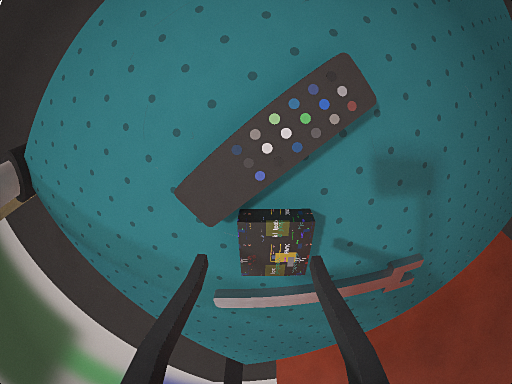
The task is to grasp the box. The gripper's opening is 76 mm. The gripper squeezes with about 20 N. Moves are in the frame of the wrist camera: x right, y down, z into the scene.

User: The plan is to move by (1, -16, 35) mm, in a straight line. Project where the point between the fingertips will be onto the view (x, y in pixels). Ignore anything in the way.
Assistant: (259, 231)

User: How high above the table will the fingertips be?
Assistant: 4 mm

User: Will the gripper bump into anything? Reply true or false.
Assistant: true

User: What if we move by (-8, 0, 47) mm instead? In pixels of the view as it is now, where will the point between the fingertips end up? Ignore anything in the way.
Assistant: (250, 245)

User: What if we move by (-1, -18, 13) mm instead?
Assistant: (258, 233)

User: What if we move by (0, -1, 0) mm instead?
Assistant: (259, 261)

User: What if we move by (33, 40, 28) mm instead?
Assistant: (294, 290)

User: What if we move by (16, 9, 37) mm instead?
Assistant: (275, 257)
